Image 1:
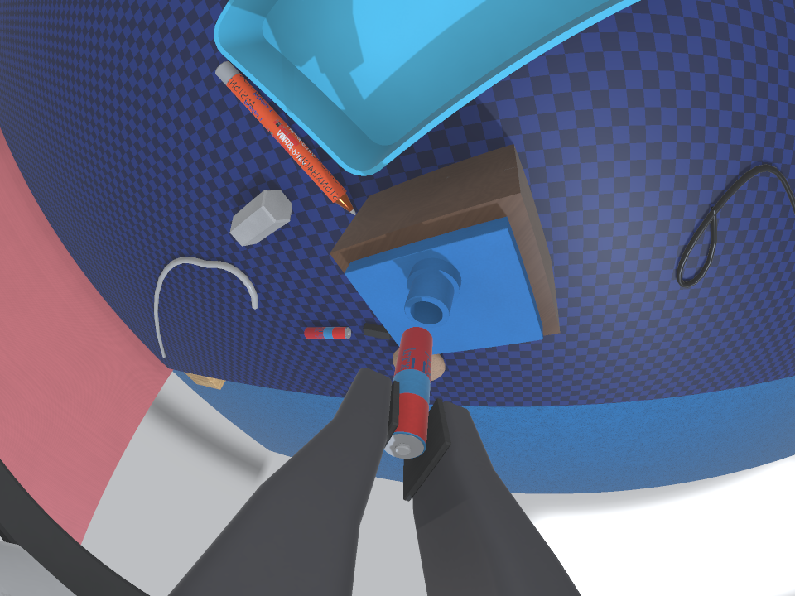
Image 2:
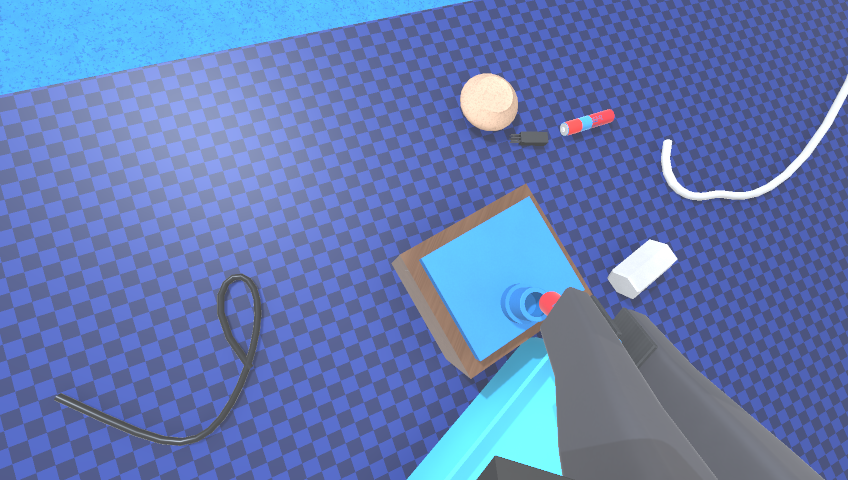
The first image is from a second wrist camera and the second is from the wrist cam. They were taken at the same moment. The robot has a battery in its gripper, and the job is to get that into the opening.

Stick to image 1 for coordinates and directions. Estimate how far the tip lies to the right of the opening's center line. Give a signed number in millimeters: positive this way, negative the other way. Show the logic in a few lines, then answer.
Tip at x=417, y=339, opening at x=426, y=313
Gap along the axis ≈ 11.3 mm
Pushed straight in, it lands at x=423, y=314
Its miss has a component of 1.9 px to the left
Scale that way ≈ 2.84 px/mm
Offset = 1.9 / 2.84 = 0.7 mm
Answer: -0.7
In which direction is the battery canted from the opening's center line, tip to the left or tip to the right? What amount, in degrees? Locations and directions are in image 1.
5 deg left
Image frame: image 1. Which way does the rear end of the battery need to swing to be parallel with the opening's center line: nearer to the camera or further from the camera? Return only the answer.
further
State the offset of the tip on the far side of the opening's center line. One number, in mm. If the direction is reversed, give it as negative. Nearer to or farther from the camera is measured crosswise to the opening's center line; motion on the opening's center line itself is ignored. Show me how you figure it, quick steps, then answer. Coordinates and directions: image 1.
Image 1: tip at x=417, y=339, opening at x=426, y=313
Image 2: tip at x=550, y=302, opening at x=536, y=304
Let g be the gap along the axis, d the offset away from image 1's camera, and s the offset to the right in image 1
s ≈ -0.7 mm
In image 1 it looks 9.3 mm out along the axis: 0.75 g + 0.66 d = 9.3
In image 2 it looks -1.2 mm across the axis (down is positive): -1.0 d - 0.03 s = -1.2
Solving: g = 11.3 mm, d = 1.2 mm
Answer: 1.2
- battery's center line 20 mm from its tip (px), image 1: x=412, y=379
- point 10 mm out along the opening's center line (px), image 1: x=420, y=335
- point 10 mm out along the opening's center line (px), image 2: x=547, y=305
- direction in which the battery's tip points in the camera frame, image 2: [-0.04, -0.16, 0.99]
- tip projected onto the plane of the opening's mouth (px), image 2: x=537, y=301
